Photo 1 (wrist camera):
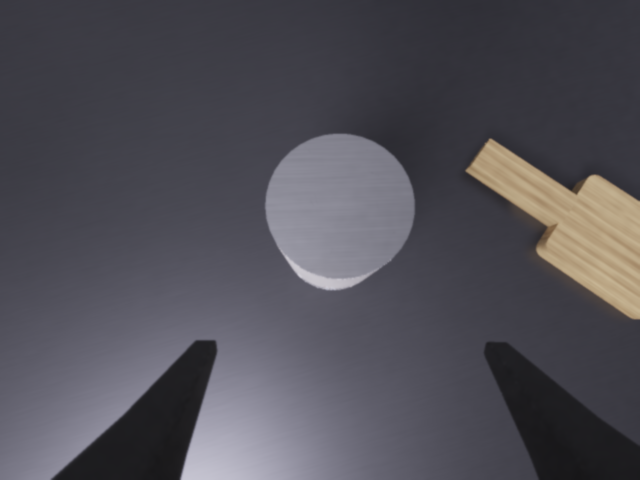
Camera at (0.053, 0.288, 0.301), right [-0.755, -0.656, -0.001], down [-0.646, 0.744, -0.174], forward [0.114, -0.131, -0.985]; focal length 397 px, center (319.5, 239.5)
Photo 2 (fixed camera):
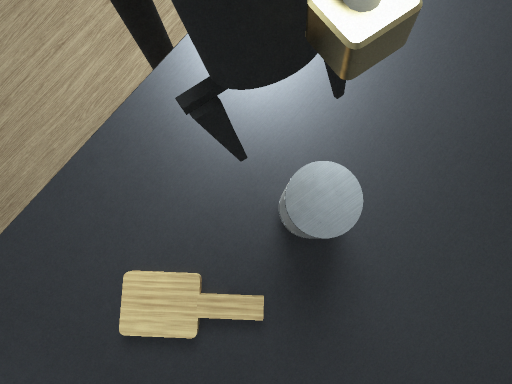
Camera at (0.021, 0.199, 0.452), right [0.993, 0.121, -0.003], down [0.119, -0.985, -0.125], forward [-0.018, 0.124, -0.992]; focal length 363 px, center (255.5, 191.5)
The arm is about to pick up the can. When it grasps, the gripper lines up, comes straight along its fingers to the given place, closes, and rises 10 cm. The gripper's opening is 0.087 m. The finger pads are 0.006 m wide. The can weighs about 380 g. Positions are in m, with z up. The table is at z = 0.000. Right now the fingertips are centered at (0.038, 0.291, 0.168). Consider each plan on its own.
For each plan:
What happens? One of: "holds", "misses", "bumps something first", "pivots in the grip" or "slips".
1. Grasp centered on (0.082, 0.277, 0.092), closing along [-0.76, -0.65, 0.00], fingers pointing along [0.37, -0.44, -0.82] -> bumps something first
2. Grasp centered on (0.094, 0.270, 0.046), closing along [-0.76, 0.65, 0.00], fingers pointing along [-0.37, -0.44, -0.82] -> slips
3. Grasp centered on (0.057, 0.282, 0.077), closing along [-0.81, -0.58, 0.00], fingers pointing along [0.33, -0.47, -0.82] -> misses
